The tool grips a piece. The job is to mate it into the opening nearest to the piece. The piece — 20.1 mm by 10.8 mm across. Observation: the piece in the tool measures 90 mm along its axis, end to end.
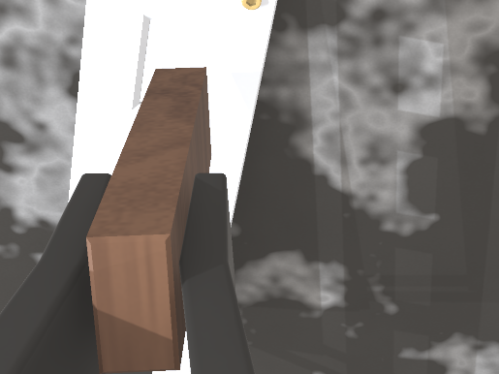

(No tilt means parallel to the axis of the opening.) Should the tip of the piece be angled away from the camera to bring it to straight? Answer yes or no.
no
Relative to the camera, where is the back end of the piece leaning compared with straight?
Toward the camera
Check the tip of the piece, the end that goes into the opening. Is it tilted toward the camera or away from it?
Away from it
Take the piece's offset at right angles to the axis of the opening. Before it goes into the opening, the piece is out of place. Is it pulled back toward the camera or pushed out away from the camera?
Pushed out
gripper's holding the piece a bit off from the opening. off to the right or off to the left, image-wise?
to the right
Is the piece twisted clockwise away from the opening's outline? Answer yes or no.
No
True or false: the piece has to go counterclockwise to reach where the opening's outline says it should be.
False.
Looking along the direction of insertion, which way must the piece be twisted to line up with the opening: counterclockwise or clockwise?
clockwise
